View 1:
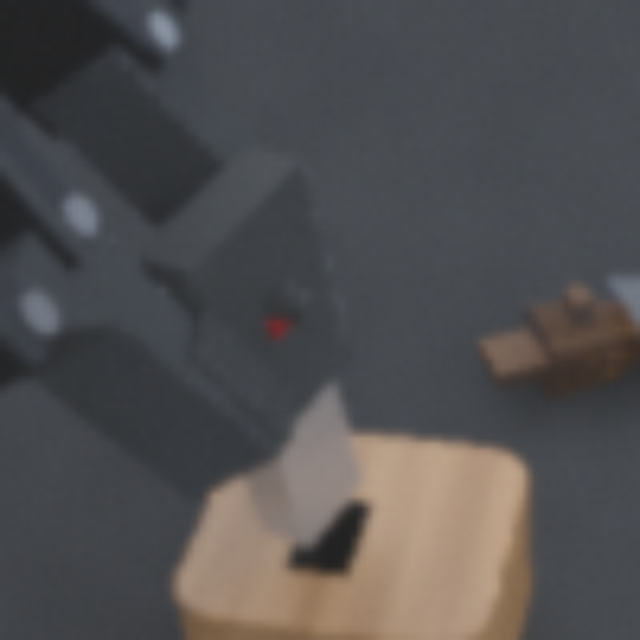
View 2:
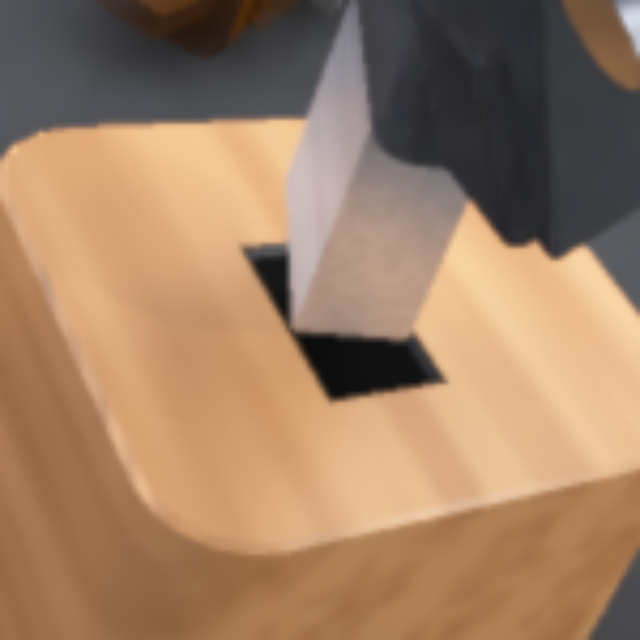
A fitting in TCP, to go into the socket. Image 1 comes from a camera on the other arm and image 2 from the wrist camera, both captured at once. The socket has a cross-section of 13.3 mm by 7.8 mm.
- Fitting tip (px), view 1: (313, 507)
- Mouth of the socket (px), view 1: (329, 535)
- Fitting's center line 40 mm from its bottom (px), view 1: (239, 270)
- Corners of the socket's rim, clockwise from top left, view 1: (314, 498), (370, 504), (345, 574), (288, 567)
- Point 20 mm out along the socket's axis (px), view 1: (314, 420)
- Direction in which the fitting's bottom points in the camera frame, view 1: [0.09, 0.68, 0.73]
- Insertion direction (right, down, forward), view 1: [-0.02, 0.72, 0.69]
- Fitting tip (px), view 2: (342, 261)
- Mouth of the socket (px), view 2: (342, 313)
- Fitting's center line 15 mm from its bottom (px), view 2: (411, 89)
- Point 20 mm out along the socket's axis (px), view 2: (450, 71)
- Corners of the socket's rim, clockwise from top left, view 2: (250, 251), (350, 241), (436, 377), (333, 394)
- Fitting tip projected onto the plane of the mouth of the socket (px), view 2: (318, 316)
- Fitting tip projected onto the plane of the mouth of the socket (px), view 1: (317, 533)
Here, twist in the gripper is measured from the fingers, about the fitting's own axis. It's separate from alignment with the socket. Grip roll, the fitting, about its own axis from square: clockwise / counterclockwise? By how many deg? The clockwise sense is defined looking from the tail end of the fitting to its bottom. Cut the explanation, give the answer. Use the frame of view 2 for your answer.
Clockwise, 26 degrees
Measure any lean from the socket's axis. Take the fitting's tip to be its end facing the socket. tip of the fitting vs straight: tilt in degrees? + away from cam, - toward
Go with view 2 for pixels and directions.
+7°
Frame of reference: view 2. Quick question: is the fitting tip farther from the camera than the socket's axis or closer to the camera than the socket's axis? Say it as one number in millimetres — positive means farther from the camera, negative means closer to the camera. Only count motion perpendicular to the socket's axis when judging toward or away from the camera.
-1
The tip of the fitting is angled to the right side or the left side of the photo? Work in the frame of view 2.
It is angled to the right side.
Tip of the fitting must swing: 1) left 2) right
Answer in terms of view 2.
1
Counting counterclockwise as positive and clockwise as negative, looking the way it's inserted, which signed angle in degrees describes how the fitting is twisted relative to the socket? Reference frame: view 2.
-20°
